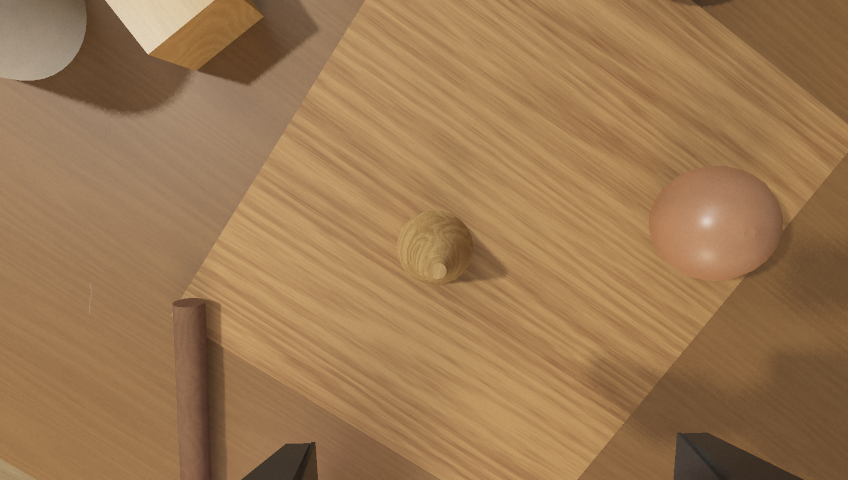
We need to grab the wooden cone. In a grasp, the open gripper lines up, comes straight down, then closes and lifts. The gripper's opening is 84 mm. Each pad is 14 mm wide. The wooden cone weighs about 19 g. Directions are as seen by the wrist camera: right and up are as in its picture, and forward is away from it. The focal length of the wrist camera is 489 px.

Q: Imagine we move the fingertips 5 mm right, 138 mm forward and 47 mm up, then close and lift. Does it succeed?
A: Yes.

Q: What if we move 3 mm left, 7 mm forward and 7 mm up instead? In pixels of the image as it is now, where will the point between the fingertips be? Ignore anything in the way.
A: (481, 422)

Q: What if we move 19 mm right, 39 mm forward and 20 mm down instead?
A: (538, 469)
